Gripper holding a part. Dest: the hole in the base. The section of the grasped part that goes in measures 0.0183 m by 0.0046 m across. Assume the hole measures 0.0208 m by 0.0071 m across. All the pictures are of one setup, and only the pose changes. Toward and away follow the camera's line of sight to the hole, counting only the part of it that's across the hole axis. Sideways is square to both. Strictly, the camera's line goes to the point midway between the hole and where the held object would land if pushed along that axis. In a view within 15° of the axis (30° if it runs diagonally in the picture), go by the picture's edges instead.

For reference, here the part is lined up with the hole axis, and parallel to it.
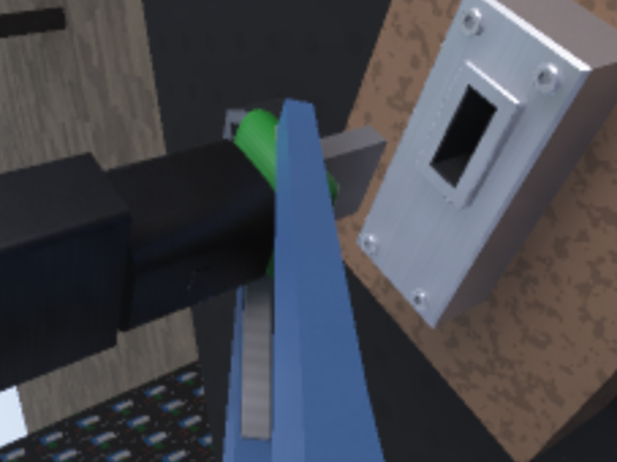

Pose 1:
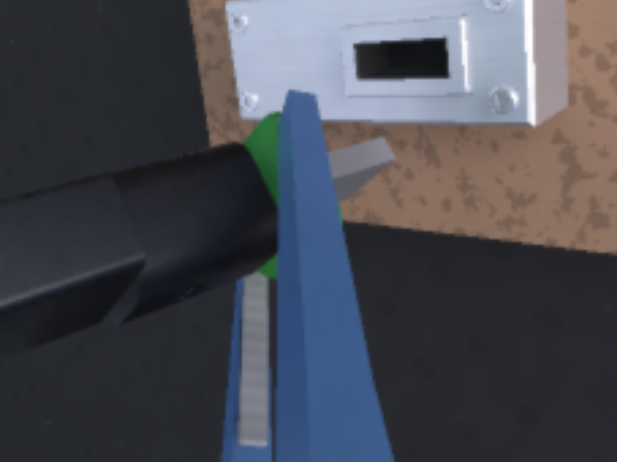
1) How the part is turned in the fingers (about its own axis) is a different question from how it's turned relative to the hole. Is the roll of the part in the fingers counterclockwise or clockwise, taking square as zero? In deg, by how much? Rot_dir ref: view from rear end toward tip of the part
clockwise, 22.1°
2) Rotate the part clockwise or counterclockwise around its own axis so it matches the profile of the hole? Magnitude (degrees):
clockwise, 34.3°
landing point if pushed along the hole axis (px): (426, 139)
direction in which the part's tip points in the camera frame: [0.81, -0.25, 0.53]

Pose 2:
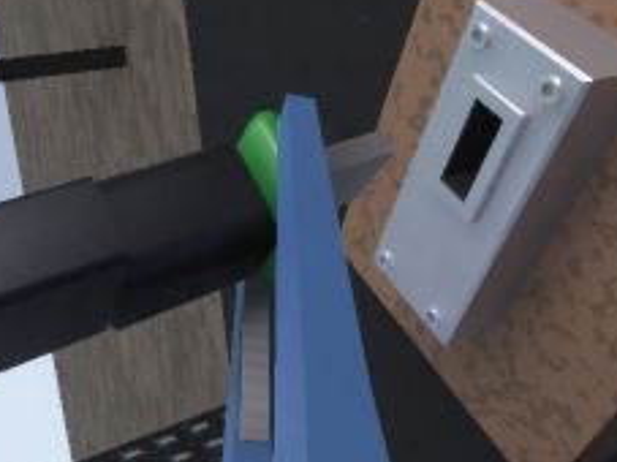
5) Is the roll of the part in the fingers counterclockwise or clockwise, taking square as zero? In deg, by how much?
clockwise, 16.5°
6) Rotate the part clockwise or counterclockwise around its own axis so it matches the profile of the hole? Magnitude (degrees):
counterclockwise, 19.5°
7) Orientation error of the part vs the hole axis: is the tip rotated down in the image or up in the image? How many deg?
up, 4.9°
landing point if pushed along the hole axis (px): (480, 139)
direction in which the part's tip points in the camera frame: [0.84, -0.28, 0.46]

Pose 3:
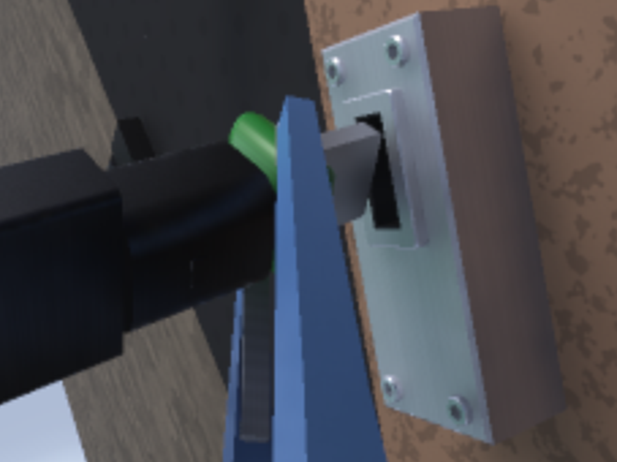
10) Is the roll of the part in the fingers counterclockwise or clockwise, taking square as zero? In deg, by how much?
counterclockwise, 11.3°
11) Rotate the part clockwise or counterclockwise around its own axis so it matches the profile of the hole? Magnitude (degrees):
counterclockwise, 34.4°
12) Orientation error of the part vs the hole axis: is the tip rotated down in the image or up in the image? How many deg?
up, 4.7°
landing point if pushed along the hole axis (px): (377, 167)
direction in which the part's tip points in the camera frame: [0.81, -0.25, 0.53]

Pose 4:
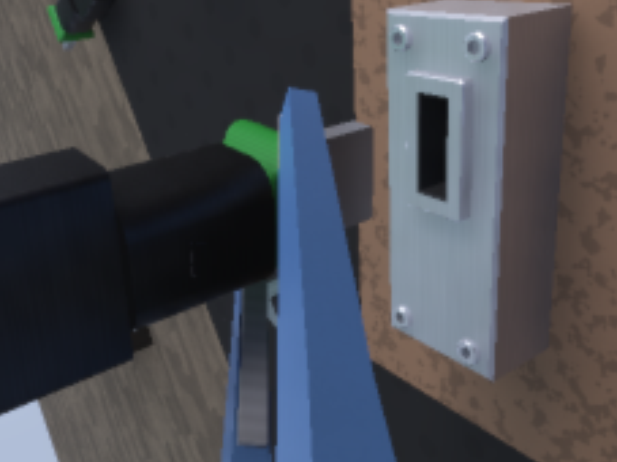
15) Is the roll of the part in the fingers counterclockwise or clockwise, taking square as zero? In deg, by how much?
counterclockwise, 24.7°
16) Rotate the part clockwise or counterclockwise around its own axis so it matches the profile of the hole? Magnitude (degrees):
counterclockwise, 3.1°
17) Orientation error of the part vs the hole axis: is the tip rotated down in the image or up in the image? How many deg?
0.0°
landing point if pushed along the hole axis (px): (439, 145)
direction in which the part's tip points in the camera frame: [0.81, -0.25, 0.53]

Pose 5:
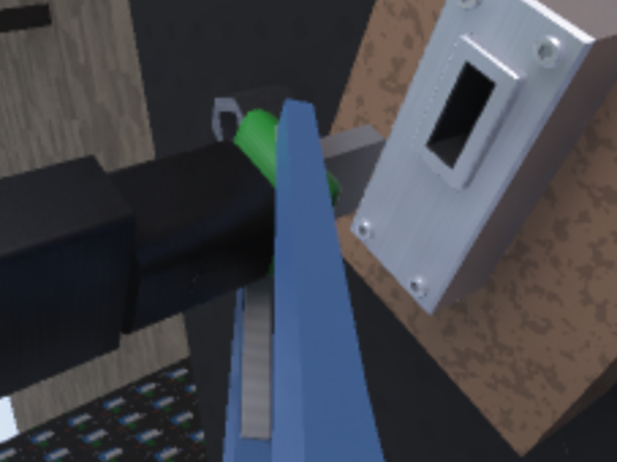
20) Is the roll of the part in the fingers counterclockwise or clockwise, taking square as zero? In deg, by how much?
0.0°
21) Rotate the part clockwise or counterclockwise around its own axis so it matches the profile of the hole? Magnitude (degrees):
clockwise, 0.1°
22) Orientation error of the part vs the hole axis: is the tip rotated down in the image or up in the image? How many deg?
down, 0.1°
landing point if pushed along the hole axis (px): (447, 139)
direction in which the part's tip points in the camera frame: [0.80, -0.26, 0.54]

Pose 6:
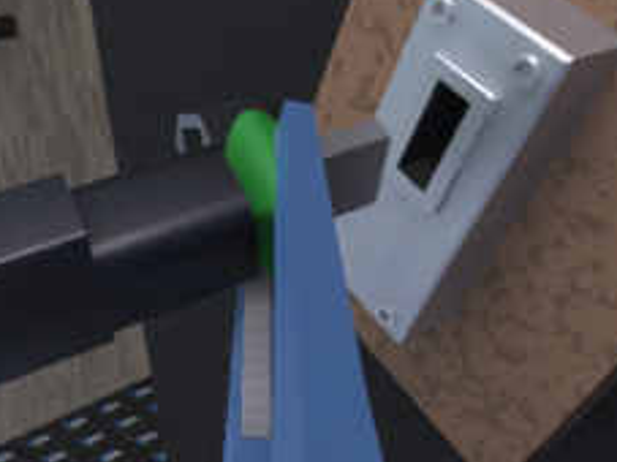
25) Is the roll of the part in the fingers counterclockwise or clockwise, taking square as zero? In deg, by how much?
clockwise, 2.6°
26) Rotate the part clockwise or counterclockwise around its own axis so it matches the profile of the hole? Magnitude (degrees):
counterclockwise, 1.6°
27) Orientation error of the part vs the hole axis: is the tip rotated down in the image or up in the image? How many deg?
up, 0.9°
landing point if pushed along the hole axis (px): (427, 145)
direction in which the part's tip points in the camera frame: [0.91, -0.31, 0.29]

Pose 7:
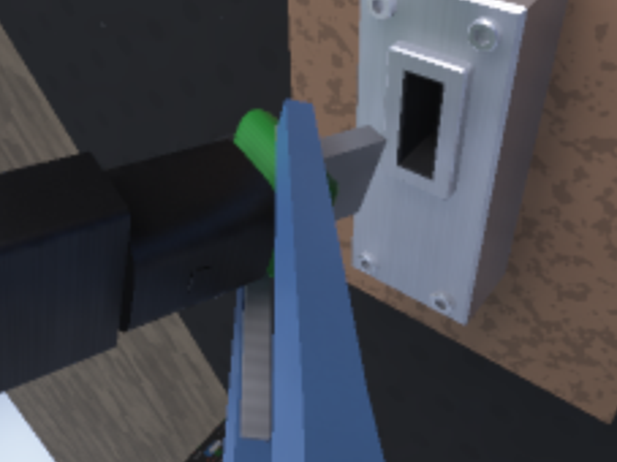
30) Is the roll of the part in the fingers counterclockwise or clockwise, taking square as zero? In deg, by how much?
counterclockwise, 1.0°
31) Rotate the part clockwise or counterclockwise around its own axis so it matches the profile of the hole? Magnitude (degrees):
counterclockwise, 11.1°
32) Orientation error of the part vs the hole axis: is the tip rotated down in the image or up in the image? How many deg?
down, 18.8°
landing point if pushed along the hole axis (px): (393, 143)
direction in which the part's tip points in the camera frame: [0.81, -0.25, 0.53]
